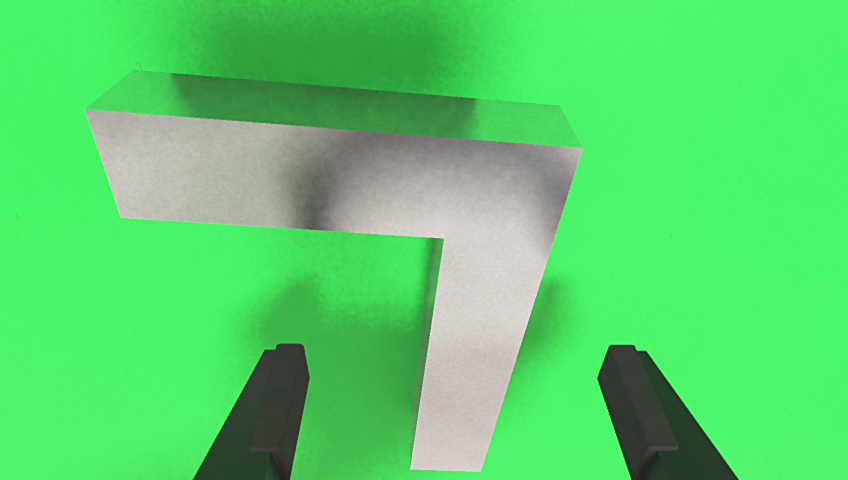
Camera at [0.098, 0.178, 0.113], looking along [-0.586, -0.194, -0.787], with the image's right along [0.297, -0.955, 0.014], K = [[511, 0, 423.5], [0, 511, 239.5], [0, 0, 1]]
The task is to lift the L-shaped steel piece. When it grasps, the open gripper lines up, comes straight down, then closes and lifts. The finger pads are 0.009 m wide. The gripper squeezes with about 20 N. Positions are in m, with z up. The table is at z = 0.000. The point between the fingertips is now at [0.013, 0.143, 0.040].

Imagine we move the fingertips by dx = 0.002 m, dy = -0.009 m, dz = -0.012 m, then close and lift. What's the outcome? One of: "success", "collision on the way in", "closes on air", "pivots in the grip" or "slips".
closes on air
